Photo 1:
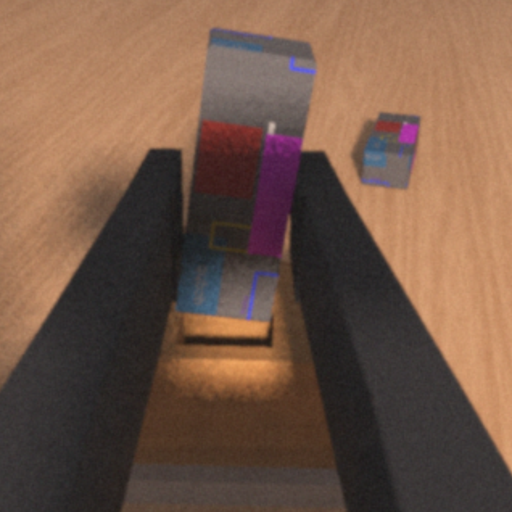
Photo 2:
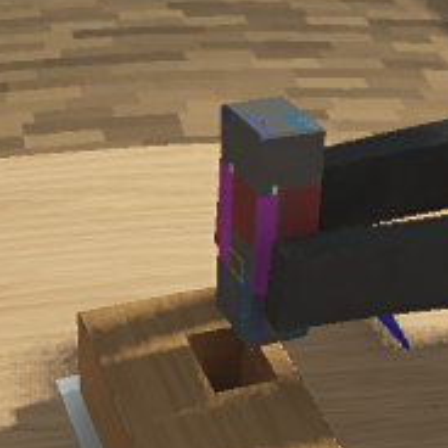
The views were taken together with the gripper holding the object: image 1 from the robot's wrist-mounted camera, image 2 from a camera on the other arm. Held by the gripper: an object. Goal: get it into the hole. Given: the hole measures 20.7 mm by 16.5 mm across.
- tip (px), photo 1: x=223, y=300
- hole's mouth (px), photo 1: x=226, y=325
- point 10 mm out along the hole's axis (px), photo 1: x=226, y=285
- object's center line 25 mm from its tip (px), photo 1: x=239, y=189
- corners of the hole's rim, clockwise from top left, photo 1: x=183, y=304, x=273, y=307, x=273, y=347, x=175, y=344
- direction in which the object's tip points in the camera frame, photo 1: [-0.16, 0.87, 0.47]
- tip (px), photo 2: x=260, y=322
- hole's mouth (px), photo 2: x=231, y=357
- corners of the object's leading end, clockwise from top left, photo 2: x=219, y=308, x=269, y=297, x=303, y=337, x=250, y=349
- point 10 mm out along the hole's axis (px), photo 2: x=235, y=326
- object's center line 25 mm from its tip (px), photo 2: x=266, y=231
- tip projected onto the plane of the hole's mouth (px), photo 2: x=255, y=353
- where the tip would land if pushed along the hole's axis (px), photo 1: x=223, y=341
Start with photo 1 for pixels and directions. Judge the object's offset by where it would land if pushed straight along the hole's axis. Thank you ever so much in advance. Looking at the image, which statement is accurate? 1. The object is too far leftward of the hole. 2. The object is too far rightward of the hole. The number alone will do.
1
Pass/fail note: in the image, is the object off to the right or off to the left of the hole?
Off to the left
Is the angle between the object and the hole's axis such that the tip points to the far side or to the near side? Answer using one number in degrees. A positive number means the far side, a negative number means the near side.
0
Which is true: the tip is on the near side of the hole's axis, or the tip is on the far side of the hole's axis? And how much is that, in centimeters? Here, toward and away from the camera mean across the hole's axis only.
0.63 cm to the near side
